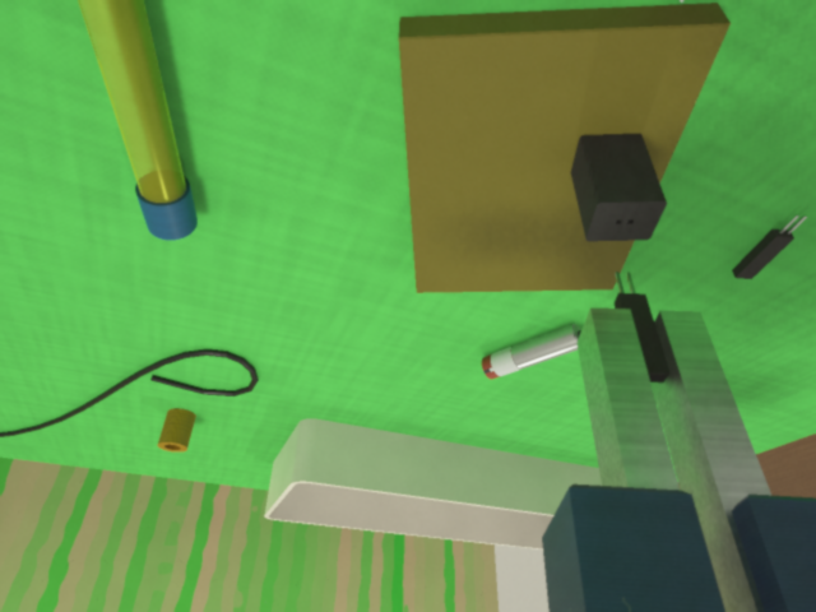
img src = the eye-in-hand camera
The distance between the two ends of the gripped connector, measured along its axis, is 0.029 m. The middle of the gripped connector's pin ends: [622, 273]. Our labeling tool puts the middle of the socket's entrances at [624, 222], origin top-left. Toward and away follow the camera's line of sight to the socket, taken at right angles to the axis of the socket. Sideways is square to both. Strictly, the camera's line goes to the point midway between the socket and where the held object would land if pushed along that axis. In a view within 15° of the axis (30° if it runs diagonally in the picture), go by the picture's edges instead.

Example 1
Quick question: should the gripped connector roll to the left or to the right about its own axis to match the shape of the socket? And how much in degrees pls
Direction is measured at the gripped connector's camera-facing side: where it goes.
Can't tell exactly from this view: somewhere between 19 degrees left and 13 degrees right. A closer look or another angle would help.
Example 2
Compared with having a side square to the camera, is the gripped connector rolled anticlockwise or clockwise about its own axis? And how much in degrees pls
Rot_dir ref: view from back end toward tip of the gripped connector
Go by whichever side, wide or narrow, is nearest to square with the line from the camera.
Unclear from this view: somewhere between 45 degrees clockwise and 13 degrees clockwise. I'd look again from closer, or from another side.
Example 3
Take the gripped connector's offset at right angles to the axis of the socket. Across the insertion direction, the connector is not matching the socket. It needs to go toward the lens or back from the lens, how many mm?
Toward the lens, 10 mm.
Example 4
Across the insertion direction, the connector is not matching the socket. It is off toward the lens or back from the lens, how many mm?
Back from the lens, 10 mm.
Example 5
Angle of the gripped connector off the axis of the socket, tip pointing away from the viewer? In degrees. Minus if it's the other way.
7
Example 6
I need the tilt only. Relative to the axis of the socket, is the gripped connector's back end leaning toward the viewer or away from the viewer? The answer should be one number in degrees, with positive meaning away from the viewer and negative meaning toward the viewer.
-7
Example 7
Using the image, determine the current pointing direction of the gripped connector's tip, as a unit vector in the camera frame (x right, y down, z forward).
[0.07, -0.75, 0.65]
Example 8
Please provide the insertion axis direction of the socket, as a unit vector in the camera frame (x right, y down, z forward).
[0.02, -0.82, 0.57]
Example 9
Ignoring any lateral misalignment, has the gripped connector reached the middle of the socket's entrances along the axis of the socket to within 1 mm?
No
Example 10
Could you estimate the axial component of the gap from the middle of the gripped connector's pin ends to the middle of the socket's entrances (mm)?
6 mm
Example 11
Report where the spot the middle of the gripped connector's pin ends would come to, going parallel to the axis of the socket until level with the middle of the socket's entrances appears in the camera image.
[616, 252]
